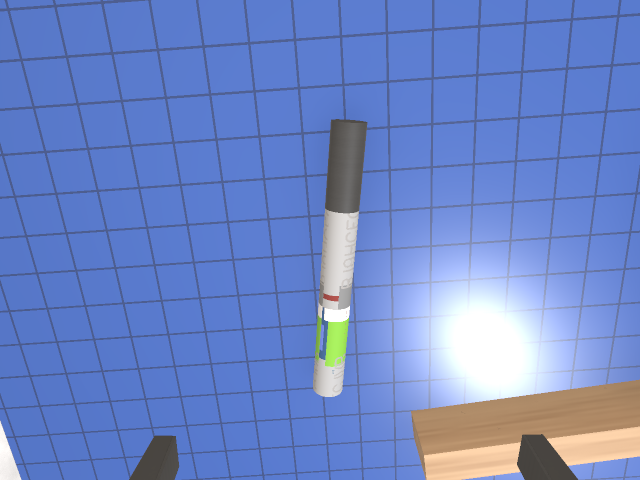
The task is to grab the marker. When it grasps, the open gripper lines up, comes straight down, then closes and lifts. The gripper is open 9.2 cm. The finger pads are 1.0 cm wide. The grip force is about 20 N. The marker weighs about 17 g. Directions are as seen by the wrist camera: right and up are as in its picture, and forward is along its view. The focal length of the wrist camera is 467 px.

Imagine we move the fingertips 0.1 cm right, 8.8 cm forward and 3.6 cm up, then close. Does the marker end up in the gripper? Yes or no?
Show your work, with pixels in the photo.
Open fingertips: (239, 284) and (440, 284)
Their height above the table: 2.5 cm
Way in: clear.
Between the pads: nothing. They close 0.9 cm short of it.
Answer: No

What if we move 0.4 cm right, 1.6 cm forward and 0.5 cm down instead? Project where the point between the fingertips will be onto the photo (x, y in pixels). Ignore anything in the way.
(360, 444)

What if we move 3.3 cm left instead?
(226, 450)

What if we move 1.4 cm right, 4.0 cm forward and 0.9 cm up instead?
(382, 374)
